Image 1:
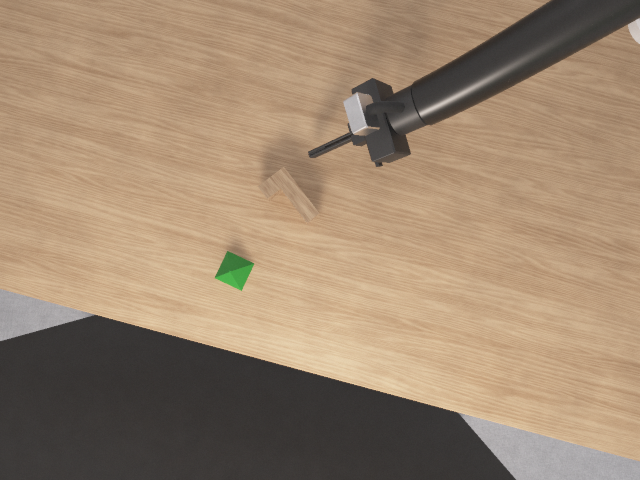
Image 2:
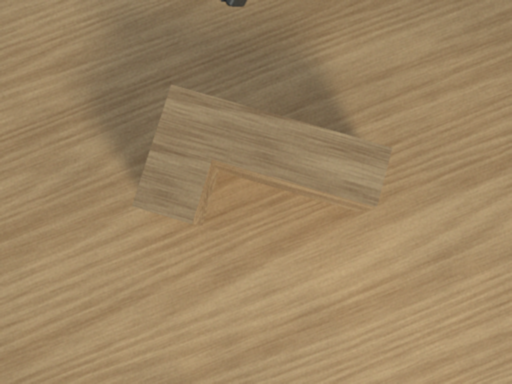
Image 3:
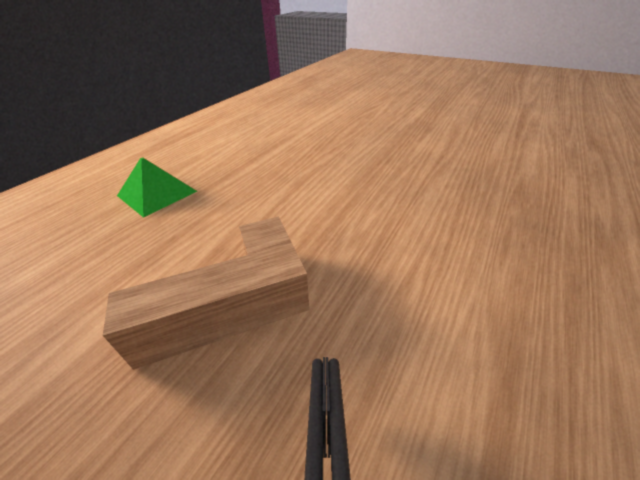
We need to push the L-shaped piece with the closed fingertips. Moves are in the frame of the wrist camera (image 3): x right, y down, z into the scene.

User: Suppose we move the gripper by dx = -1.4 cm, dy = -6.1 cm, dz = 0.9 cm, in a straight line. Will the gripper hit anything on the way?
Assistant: No

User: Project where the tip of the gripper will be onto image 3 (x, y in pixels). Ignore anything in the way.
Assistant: (292, 224)

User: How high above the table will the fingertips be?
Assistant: 5.9 cm
